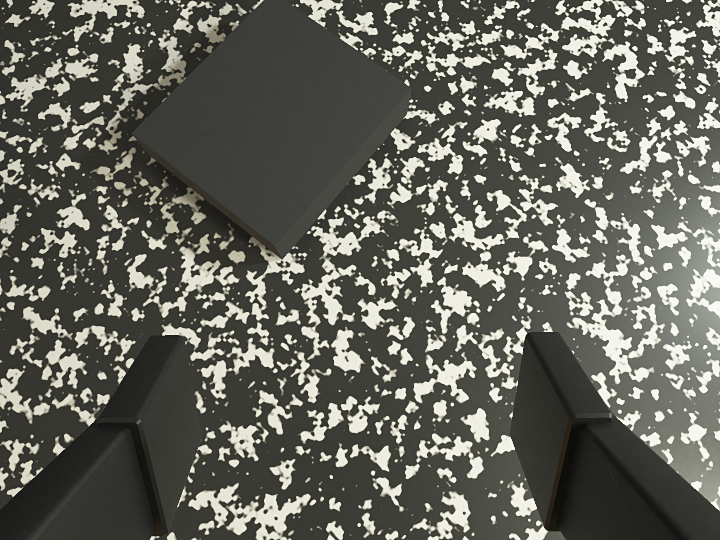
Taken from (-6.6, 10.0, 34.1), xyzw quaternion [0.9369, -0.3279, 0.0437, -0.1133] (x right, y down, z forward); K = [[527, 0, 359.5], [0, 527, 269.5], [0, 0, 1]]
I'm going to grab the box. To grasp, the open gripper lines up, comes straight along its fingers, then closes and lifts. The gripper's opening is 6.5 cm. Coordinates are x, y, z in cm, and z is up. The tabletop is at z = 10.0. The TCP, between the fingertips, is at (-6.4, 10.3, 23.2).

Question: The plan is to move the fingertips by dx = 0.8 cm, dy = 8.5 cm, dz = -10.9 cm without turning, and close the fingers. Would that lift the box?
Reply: No

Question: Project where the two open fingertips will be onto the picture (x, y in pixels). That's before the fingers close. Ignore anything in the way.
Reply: (173, 225) and (323, 224)

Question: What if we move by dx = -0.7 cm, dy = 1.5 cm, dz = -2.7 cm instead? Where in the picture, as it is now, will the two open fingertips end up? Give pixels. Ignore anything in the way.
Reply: (169, 360) and (424, 358)

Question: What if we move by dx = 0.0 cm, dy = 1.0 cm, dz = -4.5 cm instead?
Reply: (221, 364) and (446, 362)

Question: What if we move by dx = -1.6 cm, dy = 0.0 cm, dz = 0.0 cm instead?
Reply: (125, 442) and (455, 438)

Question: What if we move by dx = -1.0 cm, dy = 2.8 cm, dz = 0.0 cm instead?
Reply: (76, 312) and (388, 309)
